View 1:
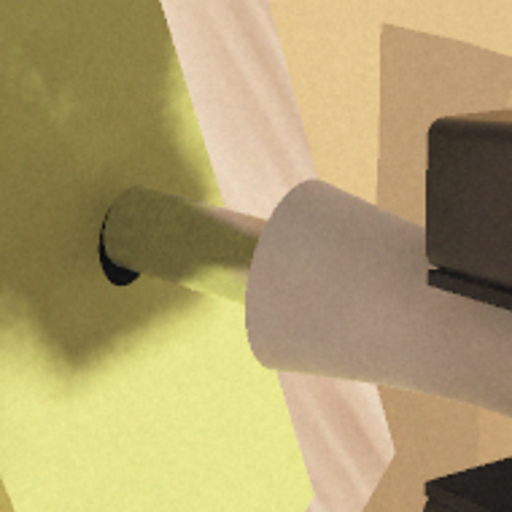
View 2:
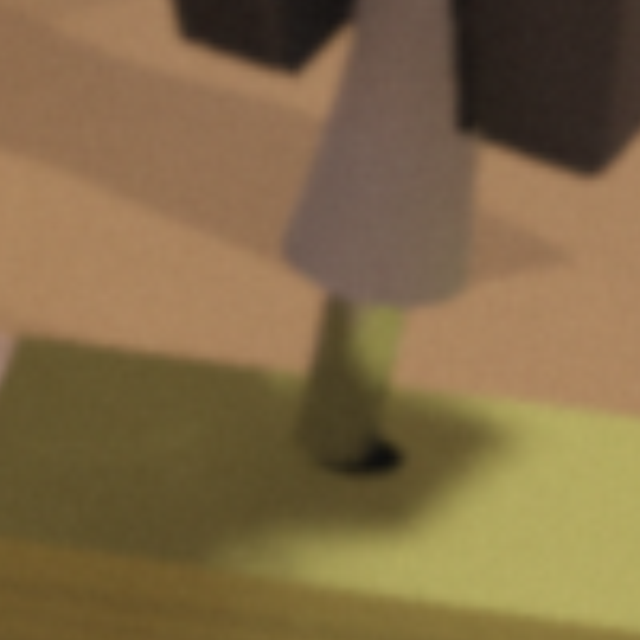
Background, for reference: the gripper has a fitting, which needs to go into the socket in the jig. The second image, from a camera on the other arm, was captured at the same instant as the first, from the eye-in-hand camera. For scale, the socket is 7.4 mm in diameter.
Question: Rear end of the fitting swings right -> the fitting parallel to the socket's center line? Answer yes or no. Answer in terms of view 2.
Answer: No
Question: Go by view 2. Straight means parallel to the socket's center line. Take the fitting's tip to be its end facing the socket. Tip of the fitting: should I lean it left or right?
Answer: Right.
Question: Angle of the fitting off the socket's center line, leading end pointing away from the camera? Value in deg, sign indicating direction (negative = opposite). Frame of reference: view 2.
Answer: 3
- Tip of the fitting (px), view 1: (127, 224)
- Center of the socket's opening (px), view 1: (127, 239)
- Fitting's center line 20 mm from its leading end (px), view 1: (348, 289)
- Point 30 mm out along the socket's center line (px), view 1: (472, 297)
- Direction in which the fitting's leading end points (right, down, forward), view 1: [-0.82, -0.12, 0.56]
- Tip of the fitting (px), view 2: (334, 441)
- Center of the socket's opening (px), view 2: (357, 454)
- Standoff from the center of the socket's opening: 1 mm
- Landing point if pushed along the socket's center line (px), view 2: (332, 453)
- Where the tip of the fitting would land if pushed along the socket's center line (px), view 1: (117, 223)
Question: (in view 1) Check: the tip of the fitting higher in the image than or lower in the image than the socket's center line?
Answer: Higher
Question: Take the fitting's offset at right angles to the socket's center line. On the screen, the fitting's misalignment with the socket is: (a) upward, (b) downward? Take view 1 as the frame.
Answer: (a) upward
